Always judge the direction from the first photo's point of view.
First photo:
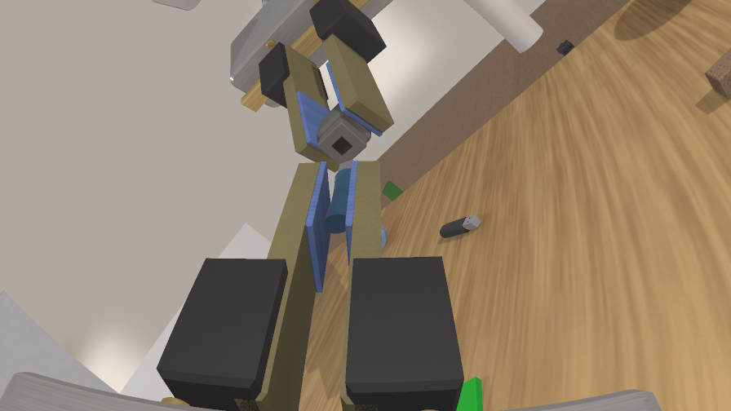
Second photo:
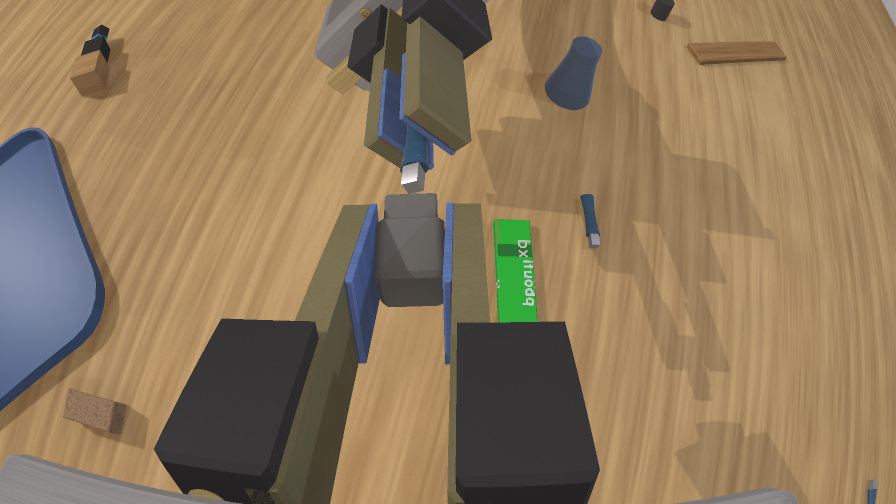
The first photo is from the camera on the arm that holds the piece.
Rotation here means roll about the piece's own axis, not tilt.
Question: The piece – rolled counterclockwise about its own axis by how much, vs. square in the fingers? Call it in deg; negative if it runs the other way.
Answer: 21.7

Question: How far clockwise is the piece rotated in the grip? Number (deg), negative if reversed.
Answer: -21.7
